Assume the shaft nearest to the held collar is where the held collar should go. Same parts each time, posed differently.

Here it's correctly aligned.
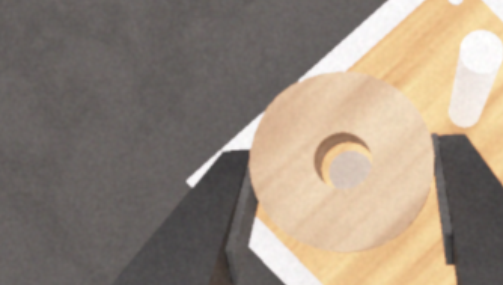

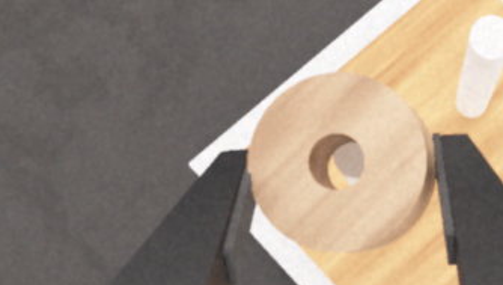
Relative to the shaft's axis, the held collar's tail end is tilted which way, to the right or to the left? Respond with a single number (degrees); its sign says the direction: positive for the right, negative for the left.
-10
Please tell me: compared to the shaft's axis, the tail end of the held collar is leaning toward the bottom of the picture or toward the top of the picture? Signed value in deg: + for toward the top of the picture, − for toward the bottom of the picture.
-1
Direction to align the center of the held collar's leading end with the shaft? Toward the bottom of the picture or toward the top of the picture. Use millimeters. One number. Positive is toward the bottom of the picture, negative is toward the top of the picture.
-2.9

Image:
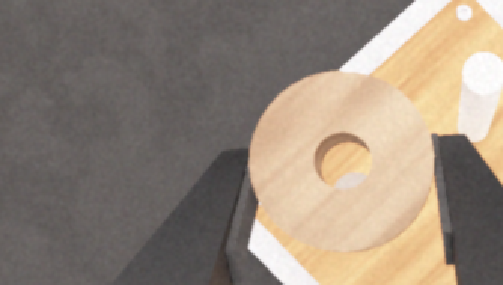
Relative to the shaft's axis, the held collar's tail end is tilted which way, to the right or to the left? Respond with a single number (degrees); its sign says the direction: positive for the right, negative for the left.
2
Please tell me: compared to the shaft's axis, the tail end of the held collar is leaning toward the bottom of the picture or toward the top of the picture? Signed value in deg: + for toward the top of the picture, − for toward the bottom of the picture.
0
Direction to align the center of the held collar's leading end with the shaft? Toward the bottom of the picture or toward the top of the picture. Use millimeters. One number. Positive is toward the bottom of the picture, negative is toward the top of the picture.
4.1

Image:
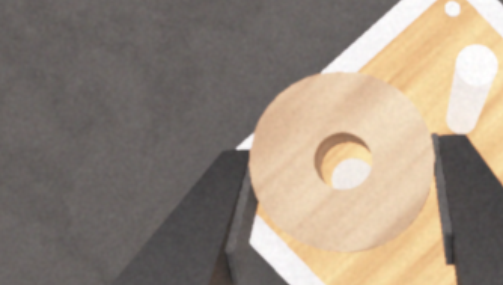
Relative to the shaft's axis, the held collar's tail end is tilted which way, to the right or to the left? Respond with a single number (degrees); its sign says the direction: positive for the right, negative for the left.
0
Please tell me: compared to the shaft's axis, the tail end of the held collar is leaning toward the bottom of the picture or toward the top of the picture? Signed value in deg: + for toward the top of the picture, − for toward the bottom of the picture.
0
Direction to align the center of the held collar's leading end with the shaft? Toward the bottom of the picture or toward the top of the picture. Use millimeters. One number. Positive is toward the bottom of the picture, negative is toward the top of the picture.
0.3

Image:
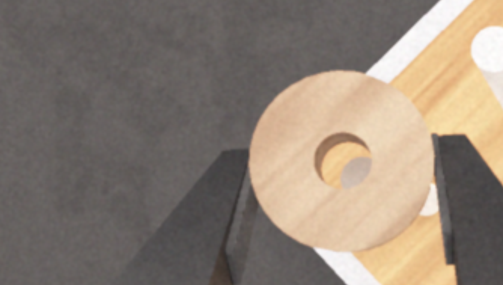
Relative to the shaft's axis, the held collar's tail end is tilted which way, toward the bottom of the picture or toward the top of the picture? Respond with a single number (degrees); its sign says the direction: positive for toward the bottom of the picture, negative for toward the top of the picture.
-5
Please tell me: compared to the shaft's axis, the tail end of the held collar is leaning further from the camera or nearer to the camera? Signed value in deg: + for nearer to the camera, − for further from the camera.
11
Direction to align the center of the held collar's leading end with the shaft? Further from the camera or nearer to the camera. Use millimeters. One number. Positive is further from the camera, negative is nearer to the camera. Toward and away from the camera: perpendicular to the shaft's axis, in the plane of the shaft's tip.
-2.0

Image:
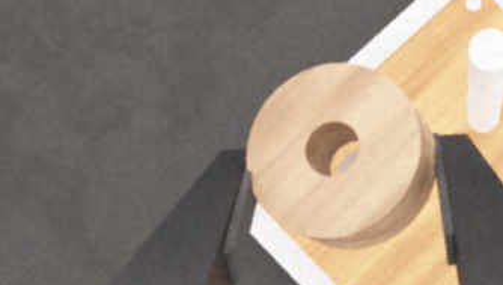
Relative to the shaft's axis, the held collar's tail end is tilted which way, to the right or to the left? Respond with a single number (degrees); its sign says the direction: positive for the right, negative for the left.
-12
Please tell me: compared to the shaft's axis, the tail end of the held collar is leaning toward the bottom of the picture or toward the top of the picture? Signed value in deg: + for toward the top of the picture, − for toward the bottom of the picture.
6
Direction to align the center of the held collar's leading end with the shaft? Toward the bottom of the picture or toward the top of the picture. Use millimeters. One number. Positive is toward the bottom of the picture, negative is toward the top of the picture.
0.0

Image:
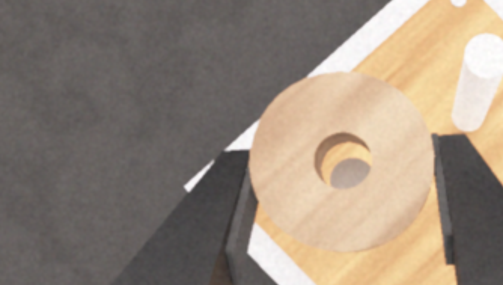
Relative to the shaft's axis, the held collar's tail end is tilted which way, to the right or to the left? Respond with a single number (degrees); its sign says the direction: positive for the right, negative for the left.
0
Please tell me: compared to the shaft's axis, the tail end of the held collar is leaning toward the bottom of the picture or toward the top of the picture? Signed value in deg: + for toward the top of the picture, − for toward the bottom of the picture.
0
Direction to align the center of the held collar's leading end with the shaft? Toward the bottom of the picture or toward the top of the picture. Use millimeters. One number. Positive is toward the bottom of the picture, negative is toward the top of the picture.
1.9

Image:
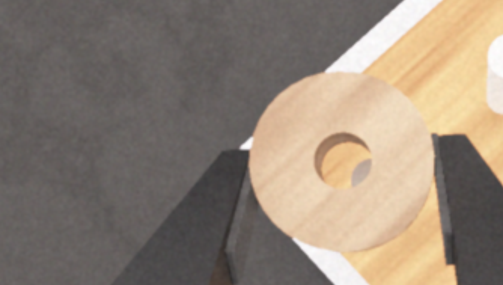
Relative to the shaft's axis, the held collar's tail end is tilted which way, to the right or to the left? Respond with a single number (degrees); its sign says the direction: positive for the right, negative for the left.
4
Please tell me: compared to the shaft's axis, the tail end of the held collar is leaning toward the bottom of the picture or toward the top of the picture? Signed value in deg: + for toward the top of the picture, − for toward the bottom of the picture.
5
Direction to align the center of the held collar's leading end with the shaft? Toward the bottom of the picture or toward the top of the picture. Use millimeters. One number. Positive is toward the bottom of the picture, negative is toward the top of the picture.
2.1
